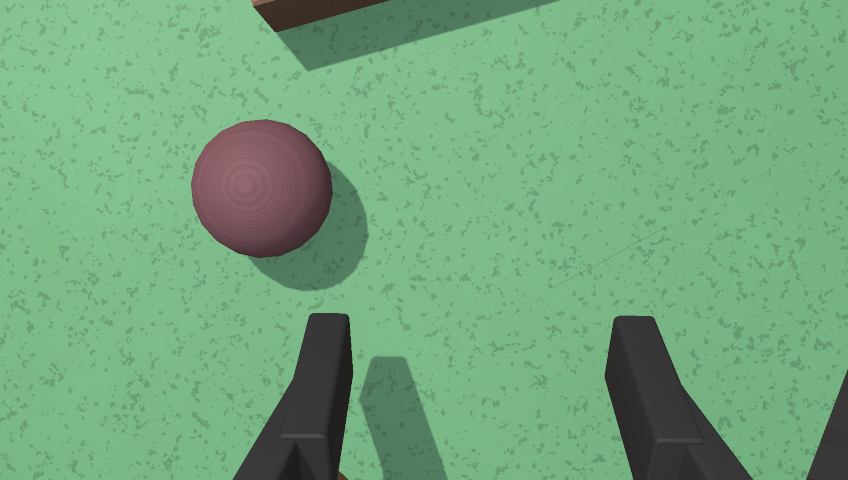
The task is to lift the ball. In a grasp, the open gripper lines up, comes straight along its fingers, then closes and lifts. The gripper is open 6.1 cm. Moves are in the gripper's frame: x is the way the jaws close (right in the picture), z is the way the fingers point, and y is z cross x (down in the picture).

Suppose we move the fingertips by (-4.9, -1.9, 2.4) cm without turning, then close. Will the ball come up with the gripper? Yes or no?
Yes
